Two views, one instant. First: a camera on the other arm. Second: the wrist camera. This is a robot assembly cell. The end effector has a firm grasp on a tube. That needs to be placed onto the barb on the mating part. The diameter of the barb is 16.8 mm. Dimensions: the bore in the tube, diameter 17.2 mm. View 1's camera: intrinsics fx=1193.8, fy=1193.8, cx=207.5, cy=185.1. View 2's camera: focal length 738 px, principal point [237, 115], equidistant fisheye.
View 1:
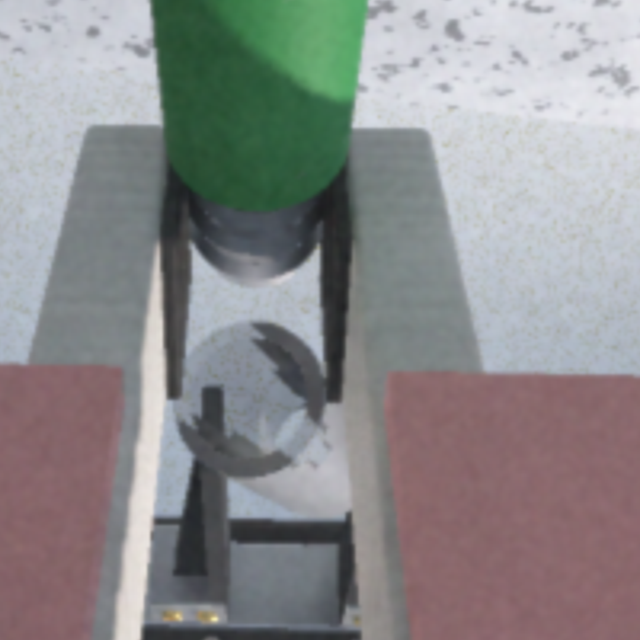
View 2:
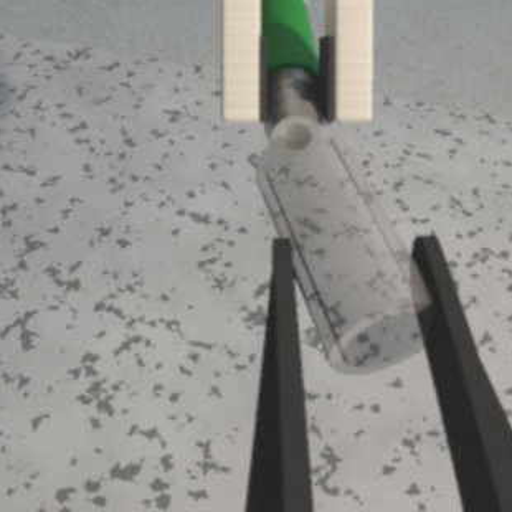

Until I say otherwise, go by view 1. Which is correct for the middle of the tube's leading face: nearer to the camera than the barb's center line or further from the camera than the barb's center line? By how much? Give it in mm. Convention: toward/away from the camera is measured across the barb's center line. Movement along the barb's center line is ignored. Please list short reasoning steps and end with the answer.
View 1: leading end at [247, 397], barb at [255, 241]
View 2: leading end at [302, 162], barb at [296, 137]
Let g be the gap along the axis, d the offset away from view 1's camera, and s the offset to the right in view 1
s ≈ -0.9 mm
In view 1 it looks 22.0 mm out along the axis: 0.49 g - 0.87 d - 0.01 s = 22.0
In view 2 it looks 5.8 mm out along the axis: 0.53 g + 0.84 d + 0.13 s = 5.8
Solving: g = 27.1 mm, d = -10.0 mm
Answer: 10.0 mm nearer
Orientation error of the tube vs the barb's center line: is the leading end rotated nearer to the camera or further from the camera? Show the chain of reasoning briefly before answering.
Leading end at [247, 397]
30 mm back along its center line: [295, 434]
If it were straight, that would be at [247, 466]
The difference has a component of 29.7 px further from the camera
At about 5.92 px/mm, that's 29.7 / 5.92 = 5.0 mm
Its back end leans asin(5.0 / 30) = 10° that way, so its leading end points nearer to the camera
Answer: Nearer
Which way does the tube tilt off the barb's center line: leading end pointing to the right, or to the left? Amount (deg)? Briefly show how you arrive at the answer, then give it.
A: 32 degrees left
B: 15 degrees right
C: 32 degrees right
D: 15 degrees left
Leading end at [247, 397]
30 mm back along its center line: [295, 434]
If it were straight, that would be at [247, 466]
The difference has a component of 47.7 px to the right
At about 6.13 px/mm, that's 47.7 / 6.13 = 7.8 mm
Its back end leans asin(7.8 / 30) = 15° that way, so its leading end points to the left
Answer: D
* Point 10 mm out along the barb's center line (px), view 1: [255, 278]
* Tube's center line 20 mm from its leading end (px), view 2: [332, 226]
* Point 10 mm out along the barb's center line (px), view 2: [298, 158]
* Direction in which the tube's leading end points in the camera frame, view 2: [-0.26, -0.62, 0.74]
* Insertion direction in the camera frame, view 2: [0.00, -0.50, 0.87]
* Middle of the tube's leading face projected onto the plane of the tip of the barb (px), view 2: [294, 104]
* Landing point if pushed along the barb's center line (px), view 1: [247, 313]
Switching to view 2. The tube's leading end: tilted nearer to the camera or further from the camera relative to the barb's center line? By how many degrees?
12 degrees nearer
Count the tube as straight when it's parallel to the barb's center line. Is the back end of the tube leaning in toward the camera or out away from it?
away
